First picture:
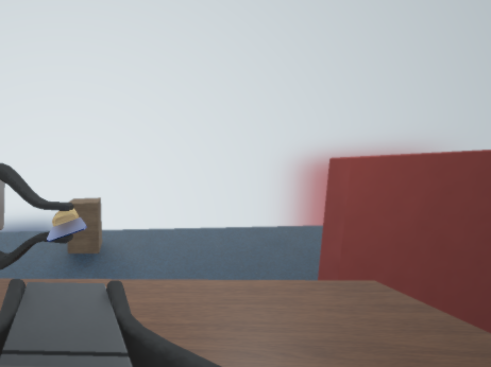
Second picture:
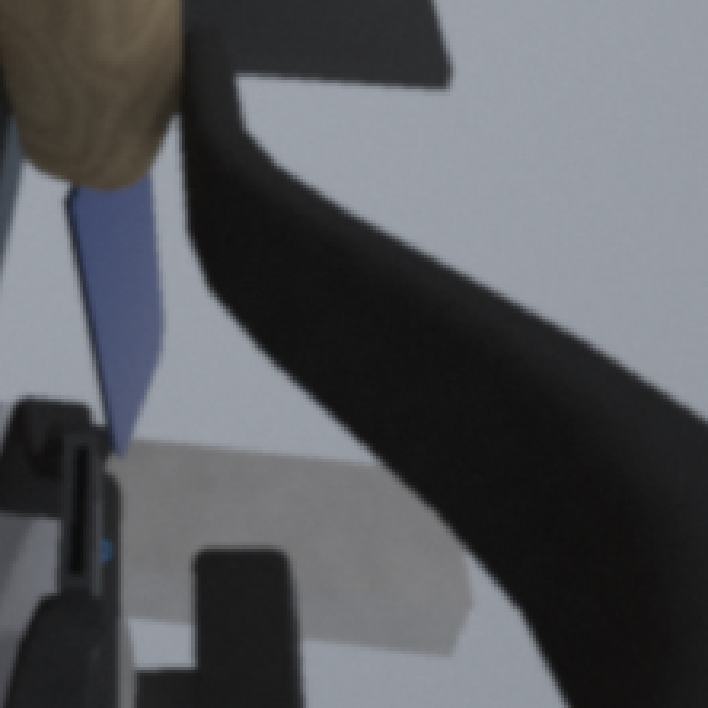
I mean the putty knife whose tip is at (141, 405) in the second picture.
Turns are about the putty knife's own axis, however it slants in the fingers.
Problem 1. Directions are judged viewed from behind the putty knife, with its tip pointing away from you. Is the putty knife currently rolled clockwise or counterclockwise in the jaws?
Clockwise
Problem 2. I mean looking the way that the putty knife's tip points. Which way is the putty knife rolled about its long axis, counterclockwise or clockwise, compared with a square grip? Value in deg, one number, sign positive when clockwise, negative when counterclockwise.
20.4
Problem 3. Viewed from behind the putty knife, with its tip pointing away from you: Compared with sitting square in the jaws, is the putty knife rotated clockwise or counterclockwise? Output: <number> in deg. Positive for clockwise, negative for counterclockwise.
20.4
